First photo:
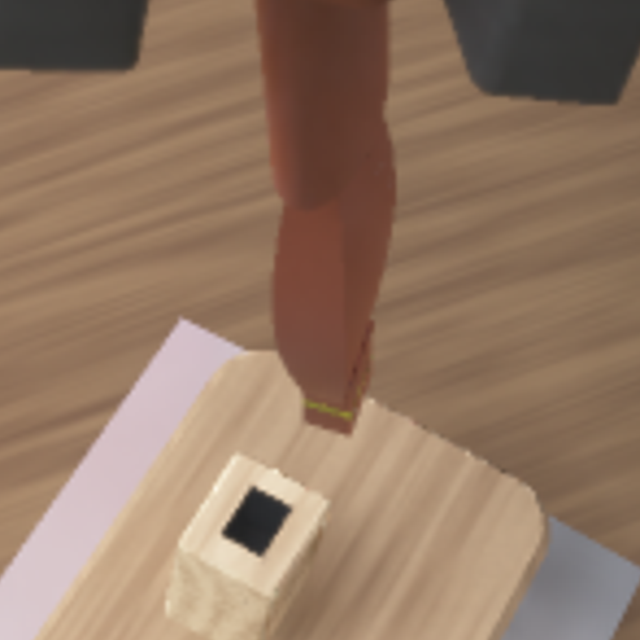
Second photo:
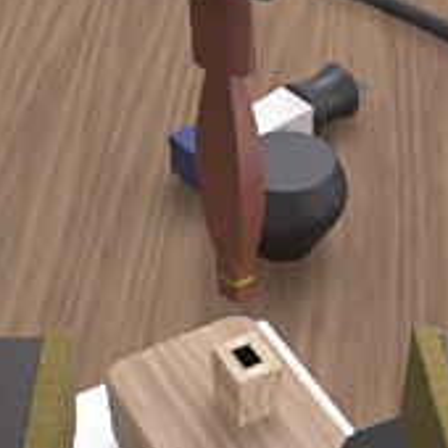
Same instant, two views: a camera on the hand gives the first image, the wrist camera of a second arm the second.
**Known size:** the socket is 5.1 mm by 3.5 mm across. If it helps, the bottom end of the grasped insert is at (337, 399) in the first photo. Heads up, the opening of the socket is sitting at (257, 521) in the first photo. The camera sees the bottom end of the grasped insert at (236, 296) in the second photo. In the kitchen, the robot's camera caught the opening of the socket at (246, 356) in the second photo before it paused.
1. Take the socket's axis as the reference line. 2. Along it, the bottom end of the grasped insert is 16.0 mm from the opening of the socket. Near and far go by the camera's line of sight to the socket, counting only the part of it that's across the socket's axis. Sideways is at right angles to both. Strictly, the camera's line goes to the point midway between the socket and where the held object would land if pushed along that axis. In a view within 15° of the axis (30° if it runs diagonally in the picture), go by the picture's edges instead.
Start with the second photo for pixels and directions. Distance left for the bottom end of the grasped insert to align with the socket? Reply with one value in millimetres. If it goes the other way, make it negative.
-2
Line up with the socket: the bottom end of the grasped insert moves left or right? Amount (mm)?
right, 2 mm
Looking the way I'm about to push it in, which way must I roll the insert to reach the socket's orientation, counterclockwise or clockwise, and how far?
Clockwise, 9°.
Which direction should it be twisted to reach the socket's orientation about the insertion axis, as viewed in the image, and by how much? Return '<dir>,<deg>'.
clockwise,9
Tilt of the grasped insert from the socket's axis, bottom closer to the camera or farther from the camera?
closer
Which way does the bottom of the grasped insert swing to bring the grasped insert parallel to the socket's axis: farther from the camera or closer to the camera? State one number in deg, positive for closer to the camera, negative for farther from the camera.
-14
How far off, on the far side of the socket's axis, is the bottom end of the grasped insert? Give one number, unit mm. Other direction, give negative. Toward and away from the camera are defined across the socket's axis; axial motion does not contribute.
-3
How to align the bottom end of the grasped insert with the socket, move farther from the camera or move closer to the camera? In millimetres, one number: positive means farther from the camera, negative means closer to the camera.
3
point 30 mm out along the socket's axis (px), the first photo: (325, 263)
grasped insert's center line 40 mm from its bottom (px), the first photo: (327, 47)
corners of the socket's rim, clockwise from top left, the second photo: (229, 350), (248, 342), (263, 362), (244, 370)
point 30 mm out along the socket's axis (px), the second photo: (247, 209)
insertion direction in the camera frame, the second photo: [0.04, 0.62, 0.78]
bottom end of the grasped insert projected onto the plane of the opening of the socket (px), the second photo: (236, 368)
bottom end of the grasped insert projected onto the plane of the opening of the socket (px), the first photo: (299, 523)
